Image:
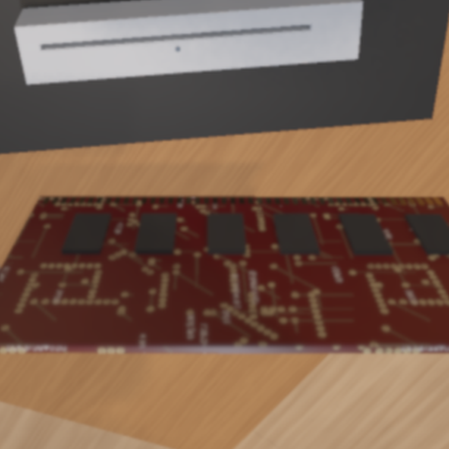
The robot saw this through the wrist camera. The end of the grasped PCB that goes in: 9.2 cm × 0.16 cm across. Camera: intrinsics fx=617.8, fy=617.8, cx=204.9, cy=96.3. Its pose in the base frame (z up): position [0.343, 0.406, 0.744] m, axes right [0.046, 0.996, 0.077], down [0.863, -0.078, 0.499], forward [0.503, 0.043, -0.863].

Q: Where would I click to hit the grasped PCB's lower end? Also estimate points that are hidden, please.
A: [241, 198]
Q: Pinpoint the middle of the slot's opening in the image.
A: [177, 37]
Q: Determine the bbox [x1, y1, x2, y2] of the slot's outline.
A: [45, 25, 305, 50]
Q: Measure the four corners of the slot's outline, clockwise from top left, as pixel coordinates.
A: [45, 44], [305, 25], [305, 30], [46, 50]
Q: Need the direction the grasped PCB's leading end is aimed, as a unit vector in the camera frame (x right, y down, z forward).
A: [0.00, -0.32, 0.95]
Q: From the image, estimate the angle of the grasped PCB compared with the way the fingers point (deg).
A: 8 deg
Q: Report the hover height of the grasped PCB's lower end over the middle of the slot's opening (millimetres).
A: 83.1 mm
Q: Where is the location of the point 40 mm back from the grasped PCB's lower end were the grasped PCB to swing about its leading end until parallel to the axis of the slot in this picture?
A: [270, 347]
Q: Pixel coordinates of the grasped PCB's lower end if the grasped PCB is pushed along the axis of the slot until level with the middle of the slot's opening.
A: [210, 44]
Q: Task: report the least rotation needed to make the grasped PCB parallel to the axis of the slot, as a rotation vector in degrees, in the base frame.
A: [-4, 12, 0]
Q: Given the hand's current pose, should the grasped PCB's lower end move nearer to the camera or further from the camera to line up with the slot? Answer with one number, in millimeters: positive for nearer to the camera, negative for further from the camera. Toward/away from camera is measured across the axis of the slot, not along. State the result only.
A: 4.3
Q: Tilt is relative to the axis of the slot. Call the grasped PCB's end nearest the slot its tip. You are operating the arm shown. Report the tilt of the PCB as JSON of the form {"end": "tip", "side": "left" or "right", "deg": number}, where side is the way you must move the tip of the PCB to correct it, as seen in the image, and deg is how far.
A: {"end": "tip", "side": "left", "deg": 3}
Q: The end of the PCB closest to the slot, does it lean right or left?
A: It leans right.
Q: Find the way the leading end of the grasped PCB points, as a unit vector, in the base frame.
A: [0.20, 0.07, -0.98]
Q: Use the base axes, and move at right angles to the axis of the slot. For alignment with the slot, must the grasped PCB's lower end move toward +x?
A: No
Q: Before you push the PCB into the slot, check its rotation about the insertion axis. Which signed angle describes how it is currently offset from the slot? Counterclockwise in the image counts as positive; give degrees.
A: -3°
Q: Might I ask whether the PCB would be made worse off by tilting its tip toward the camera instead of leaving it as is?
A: No
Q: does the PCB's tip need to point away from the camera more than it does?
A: no
